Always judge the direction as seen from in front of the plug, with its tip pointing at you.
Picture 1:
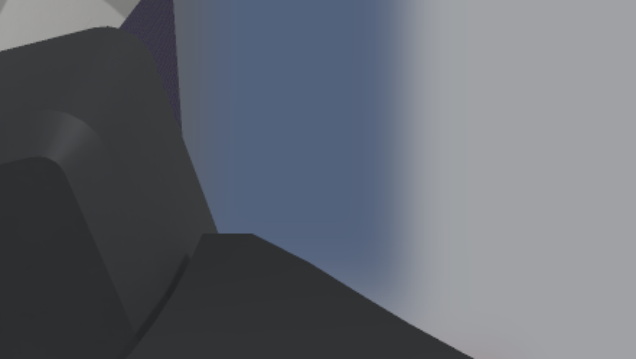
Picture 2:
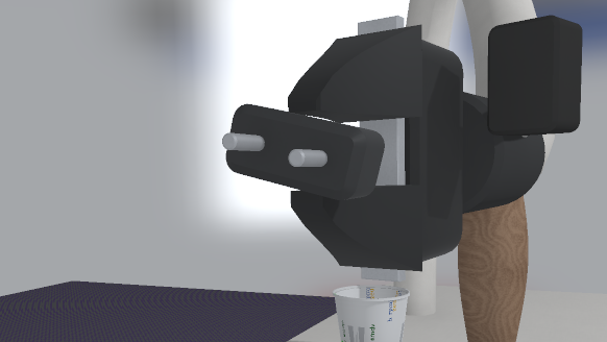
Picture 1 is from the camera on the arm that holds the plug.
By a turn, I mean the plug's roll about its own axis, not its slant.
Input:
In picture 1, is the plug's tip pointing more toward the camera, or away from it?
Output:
Away
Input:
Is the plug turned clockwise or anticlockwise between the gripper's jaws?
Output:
Clockwise
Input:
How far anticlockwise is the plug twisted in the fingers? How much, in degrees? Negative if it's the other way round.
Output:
-15
